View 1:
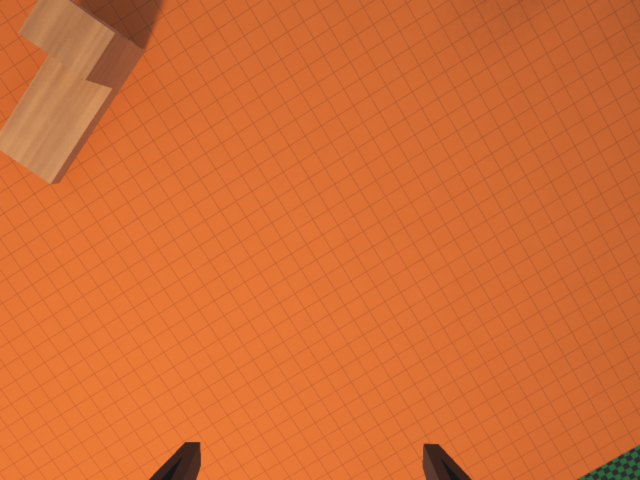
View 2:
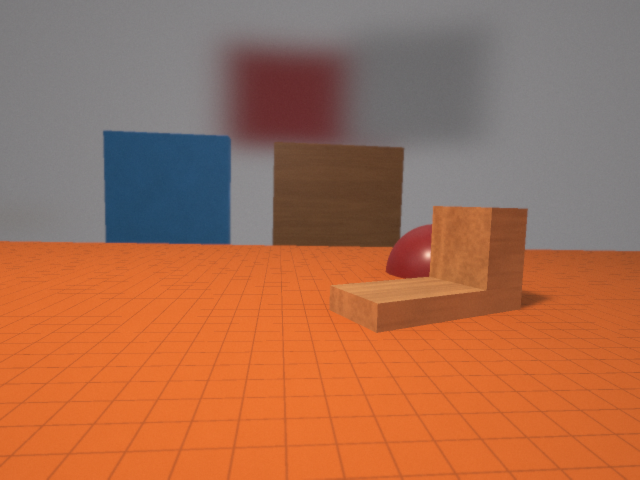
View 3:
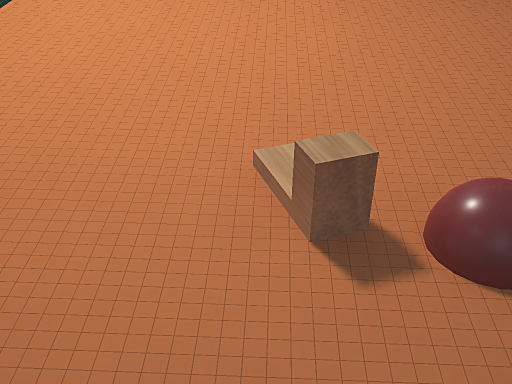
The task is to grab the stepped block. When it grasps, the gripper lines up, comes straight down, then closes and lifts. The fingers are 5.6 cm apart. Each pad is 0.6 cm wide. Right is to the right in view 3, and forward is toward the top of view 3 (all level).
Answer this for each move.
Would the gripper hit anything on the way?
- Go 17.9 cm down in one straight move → No
